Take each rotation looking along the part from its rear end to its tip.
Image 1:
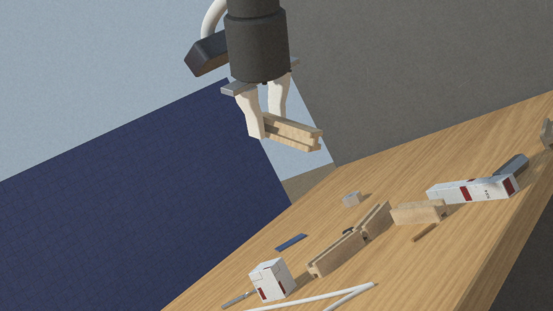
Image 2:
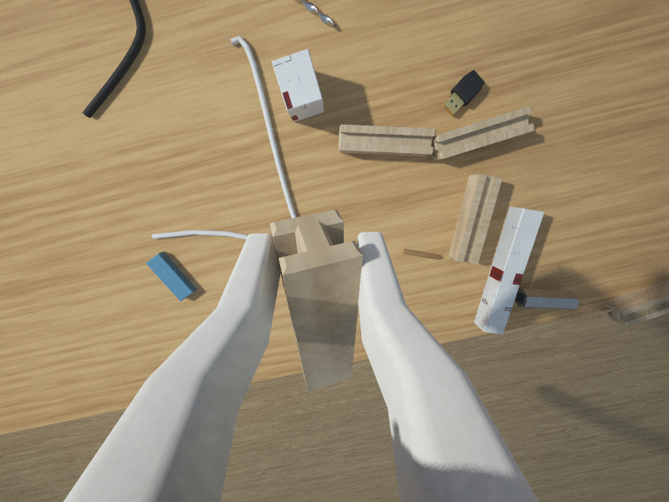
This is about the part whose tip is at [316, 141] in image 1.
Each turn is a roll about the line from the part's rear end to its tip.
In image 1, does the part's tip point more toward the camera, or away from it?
Toward

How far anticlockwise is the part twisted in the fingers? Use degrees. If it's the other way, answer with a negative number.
17
